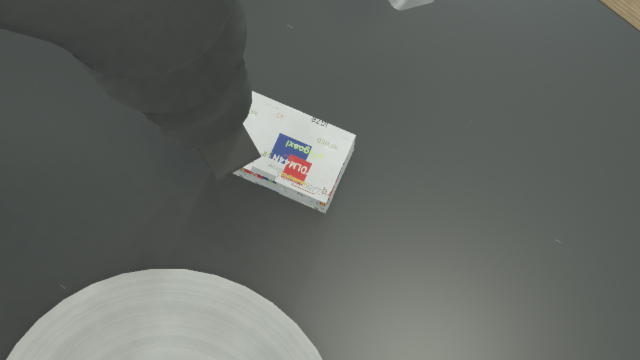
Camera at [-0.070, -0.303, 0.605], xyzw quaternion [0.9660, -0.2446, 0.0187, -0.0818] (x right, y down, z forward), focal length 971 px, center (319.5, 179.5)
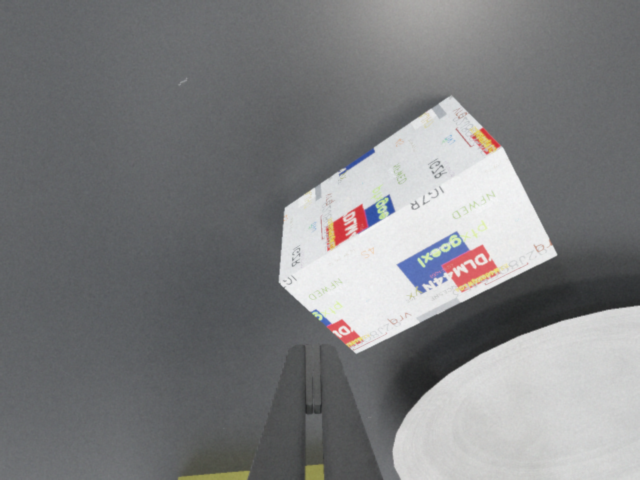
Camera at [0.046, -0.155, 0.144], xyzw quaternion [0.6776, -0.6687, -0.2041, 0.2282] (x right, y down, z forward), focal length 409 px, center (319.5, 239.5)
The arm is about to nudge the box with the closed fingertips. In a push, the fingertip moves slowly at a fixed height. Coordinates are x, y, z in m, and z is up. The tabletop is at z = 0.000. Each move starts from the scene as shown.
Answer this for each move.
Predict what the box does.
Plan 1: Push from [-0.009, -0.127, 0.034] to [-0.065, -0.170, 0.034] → It slides, and turns counterclockwise by about 40° (seen from above).
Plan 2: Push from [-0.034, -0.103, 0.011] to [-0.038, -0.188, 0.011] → It slides, and turns counterclockwise by about 30° (seen from above).
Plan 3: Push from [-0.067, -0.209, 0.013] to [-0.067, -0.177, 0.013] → It slides, and turns clockwise by about 20° (seen from above).
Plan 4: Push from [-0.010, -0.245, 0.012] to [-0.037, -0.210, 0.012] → It slides, and turns clockwise by about 15° (seen from above).
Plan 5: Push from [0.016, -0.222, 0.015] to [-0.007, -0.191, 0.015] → It slides, and turns counterclockwise by about 25° (seen from above).
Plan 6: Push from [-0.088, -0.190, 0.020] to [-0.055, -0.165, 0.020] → It slides, and turns clockwise by about 30° (seen from above).
